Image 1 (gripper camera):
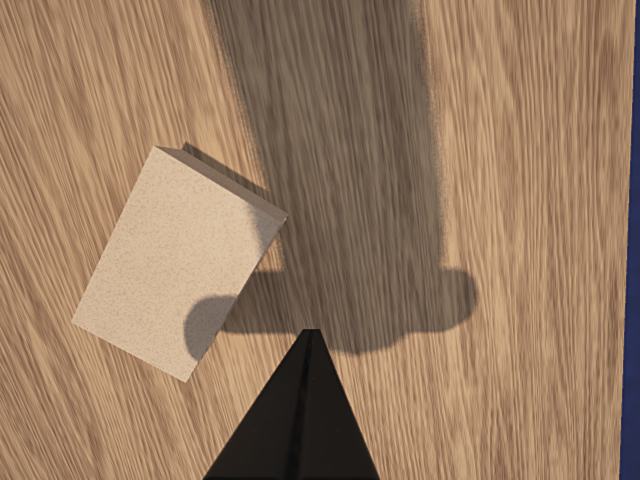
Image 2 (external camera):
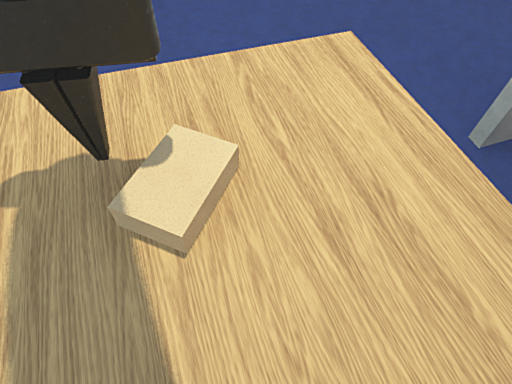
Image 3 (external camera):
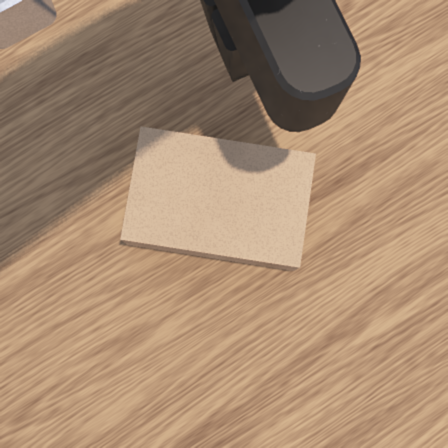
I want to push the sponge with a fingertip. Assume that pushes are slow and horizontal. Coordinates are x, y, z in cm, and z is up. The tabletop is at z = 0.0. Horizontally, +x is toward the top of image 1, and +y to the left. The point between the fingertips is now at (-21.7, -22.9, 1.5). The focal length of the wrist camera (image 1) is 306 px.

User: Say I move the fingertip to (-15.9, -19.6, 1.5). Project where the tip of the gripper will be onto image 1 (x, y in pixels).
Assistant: (245, 237)

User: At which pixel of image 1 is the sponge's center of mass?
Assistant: (184, 265)

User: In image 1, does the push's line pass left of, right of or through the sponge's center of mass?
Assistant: Right of it

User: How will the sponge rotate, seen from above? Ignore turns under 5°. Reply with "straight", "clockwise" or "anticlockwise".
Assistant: anticlockwise

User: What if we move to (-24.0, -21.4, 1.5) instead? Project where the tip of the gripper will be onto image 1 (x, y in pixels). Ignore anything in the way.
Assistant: (284, 374)

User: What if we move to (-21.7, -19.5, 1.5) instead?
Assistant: (249, 338)

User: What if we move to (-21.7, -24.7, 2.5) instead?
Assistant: (343, 351)
